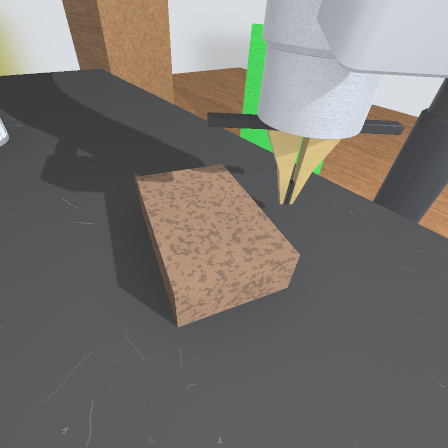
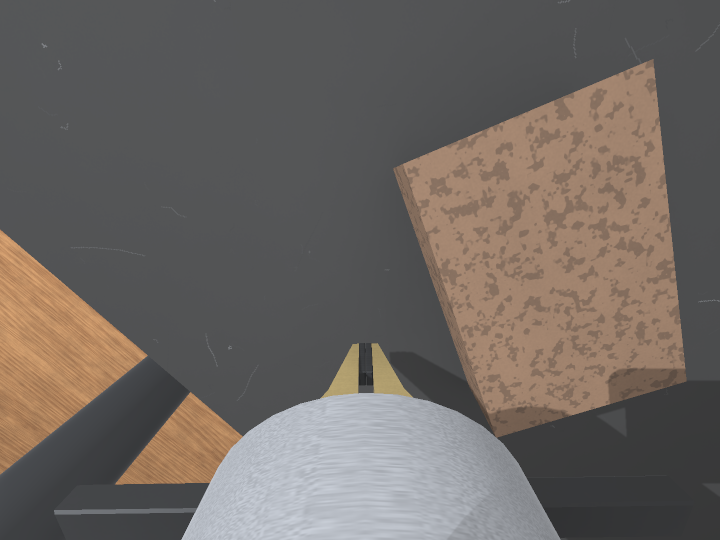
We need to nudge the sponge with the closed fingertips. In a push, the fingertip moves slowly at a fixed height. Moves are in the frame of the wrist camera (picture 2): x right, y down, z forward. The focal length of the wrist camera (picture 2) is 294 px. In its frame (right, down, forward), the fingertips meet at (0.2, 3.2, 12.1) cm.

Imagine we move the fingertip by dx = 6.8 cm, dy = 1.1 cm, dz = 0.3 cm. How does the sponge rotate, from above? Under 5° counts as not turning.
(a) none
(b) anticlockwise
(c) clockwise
b

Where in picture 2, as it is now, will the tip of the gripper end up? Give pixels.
(526, 372)

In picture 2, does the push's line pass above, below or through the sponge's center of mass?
Below it
